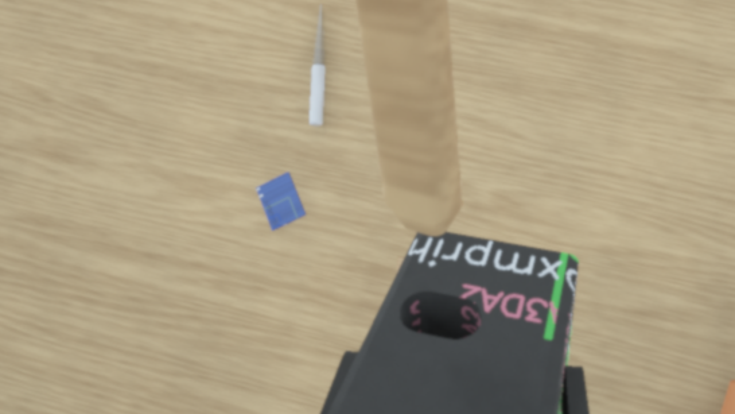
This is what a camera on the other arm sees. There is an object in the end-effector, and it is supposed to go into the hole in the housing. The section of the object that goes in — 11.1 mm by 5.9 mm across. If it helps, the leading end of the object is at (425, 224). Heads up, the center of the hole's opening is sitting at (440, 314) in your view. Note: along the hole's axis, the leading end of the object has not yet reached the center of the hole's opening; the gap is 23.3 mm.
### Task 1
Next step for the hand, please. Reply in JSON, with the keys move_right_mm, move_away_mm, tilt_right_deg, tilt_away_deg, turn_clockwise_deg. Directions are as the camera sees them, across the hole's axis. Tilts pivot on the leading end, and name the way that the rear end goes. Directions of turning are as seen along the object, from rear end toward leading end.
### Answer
{"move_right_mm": 1.4, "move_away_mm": 4.2, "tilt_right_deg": 2, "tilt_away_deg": -4, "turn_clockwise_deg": -12}
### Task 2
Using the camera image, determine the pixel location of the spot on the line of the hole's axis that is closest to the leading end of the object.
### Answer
(434, 203)
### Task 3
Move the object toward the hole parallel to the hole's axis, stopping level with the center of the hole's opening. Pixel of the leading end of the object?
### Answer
(432, 337)
